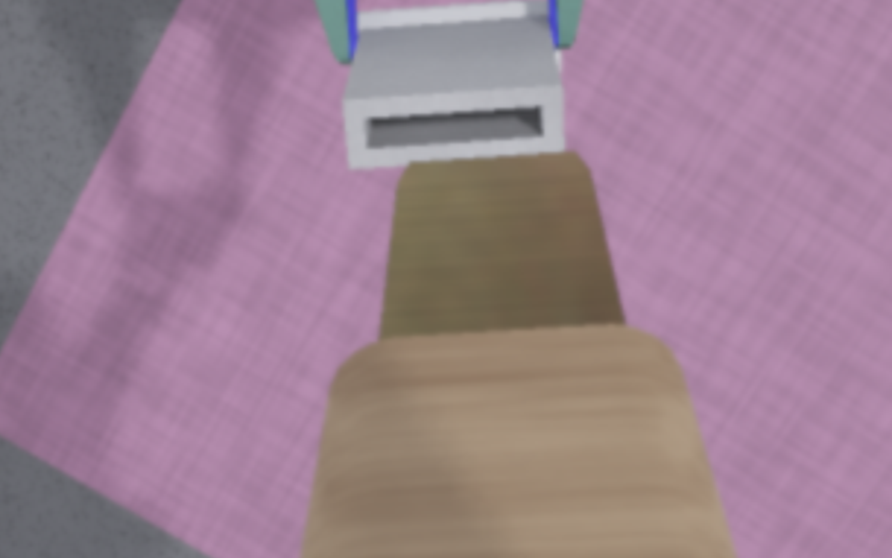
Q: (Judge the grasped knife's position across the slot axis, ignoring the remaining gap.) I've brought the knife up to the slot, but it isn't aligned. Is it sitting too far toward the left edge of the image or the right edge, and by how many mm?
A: The right edge, 4 mm
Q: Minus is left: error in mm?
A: 4 mm
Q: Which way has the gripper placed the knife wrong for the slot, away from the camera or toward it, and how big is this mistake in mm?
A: Toward the camera, 2 mm.
